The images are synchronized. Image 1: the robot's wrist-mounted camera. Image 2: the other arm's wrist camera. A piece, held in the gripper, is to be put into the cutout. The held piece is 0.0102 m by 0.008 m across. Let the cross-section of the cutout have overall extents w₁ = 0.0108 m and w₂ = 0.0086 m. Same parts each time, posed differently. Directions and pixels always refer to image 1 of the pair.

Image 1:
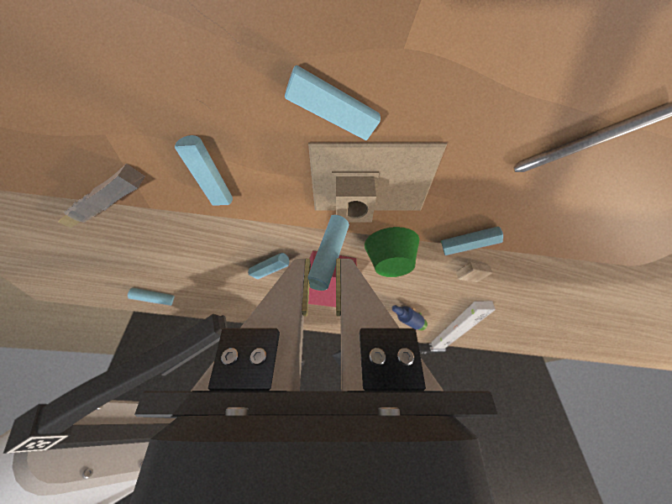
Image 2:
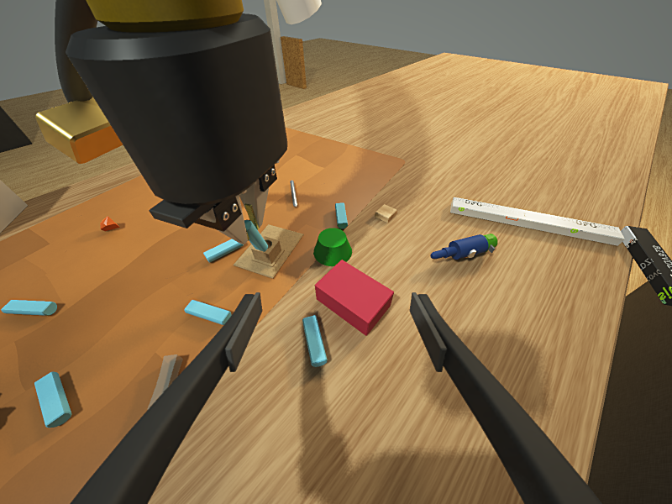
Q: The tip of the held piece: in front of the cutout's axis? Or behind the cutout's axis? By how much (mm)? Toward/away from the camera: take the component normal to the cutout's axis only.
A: Behind, 2.4 mm

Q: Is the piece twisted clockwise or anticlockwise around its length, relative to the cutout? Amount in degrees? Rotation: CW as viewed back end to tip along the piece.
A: 0°

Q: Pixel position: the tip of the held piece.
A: [338, 221]

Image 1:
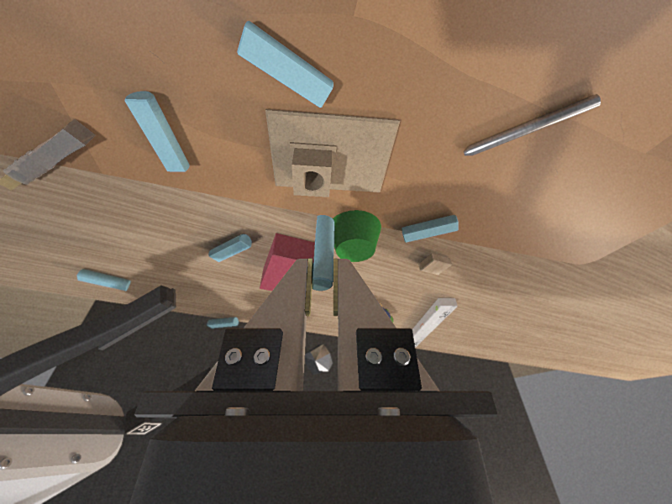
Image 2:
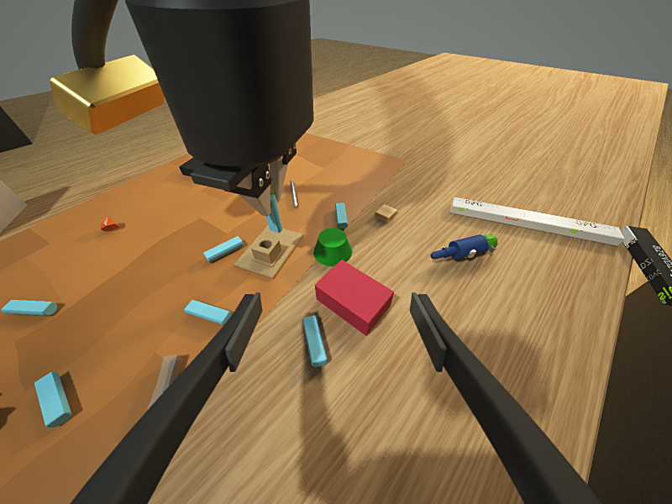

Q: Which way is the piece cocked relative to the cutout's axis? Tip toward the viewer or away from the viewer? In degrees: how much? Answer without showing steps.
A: 0°

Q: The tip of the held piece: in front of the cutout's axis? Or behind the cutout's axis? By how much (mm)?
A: Behind, 10.1 mm

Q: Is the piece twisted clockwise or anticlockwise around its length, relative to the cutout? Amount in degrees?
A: Clockwise, 3°

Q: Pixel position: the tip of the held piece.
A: [323, 222]

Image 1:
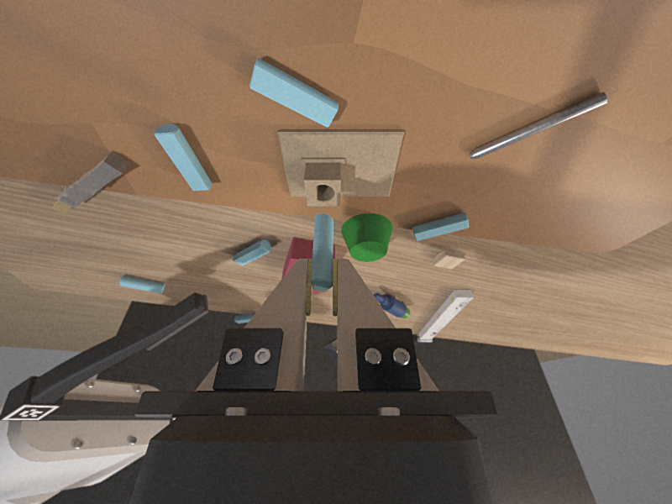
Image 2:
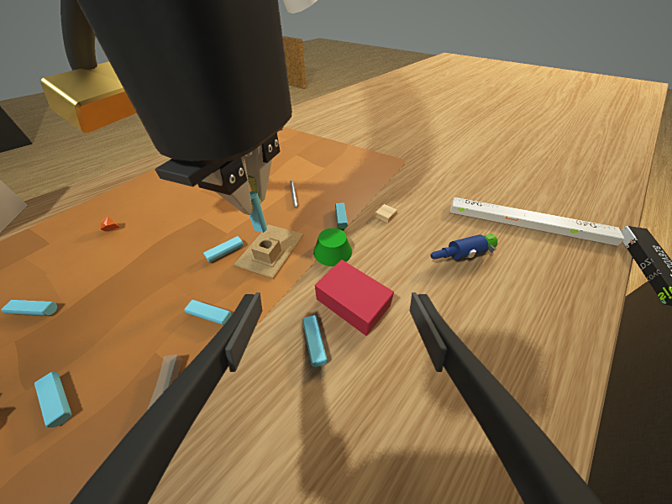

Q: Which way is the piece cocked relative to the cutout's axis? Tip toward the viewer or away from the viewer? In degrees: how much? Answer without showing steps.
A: 0°

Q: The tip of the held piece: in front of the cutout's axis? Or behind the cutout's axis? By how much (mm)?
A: 0.0 mm

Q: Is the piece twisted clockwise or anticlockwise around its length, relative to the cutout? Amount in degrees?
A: 0°

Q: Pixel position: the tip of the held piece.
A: [322, 220]

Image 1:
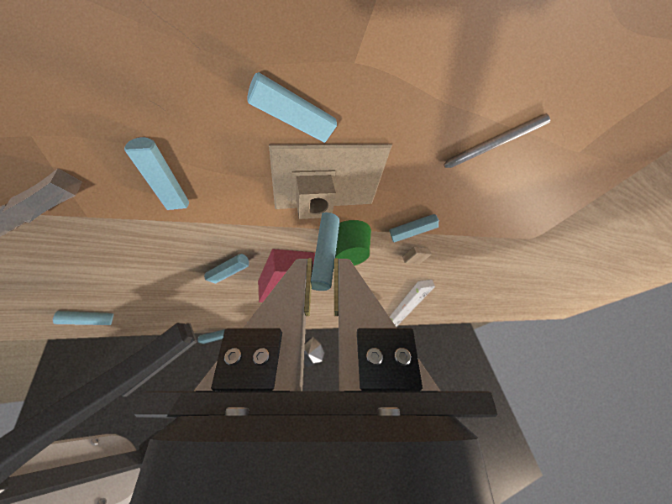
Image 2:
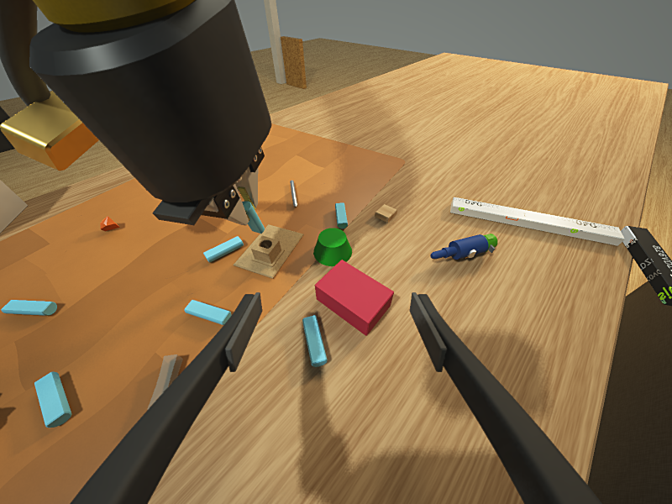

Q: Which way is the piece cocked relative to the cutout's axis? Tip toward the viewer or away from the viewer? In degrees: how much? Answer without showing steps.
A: Toward, 1°

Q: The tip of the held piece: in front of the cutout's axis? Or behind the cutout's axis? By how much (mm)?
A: In front, 4.4 mm

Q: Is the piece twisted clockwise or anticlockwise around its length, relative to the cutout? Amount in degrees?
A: Anticlockwise, 3°

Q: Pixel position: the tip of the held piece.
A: [328, 218]
